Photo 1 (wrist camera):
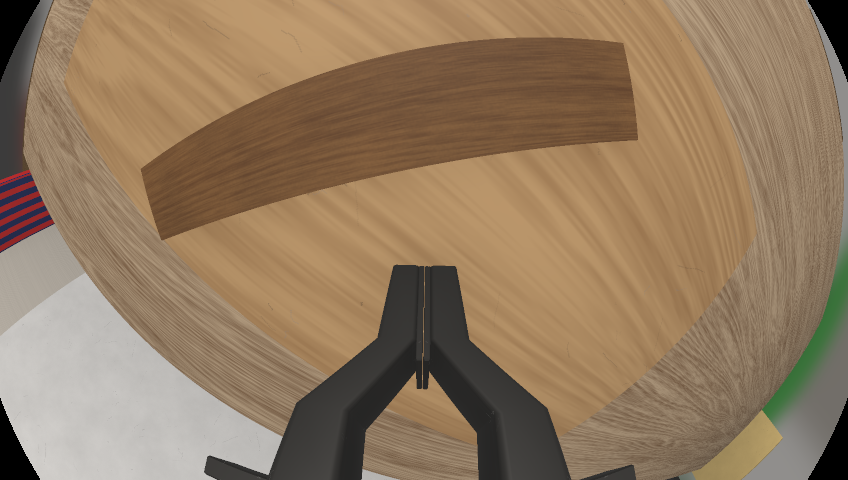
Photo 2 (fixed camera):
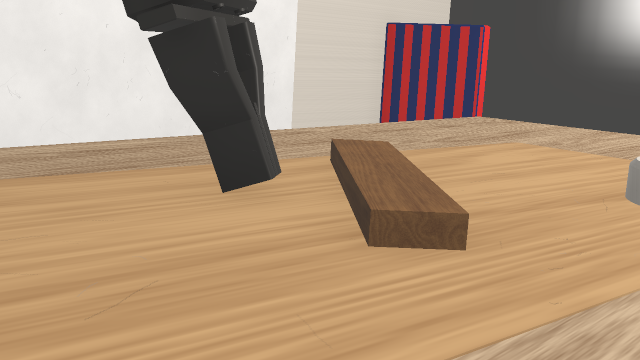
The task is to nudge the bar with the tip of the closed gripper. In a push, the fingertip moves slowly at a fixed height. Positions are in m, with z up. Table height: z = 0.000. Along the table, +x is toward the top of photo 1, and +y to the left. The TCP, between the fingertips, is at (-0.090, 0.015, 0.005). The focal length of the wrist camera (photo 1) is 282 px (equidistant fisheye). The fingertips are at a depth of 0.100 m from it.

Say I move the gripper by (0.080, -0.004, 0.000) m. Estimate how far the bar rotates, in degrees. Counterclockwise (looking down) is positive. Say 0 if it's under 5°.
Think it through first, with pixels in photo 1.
The push goes from (424, 288) to (438, 50).
In photo 1, it goes mostly up.
The center of mass is at (341, 127).
The push's line passes right of the center of mass.
Pushing up, right of the center of mass, turns it counterclockwise.
Answer: 26

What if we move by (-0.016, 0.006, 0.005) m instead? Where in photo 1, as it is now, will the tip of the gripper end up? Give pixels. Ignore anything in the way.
(407, 330)

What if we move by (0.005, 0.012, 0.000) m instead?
(390, 274)

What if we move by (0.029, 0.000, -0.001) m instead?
(424, 208)

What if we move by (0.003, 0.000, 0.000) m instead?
(424, 280)

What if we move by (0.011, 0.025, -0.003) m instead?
(356, 255)
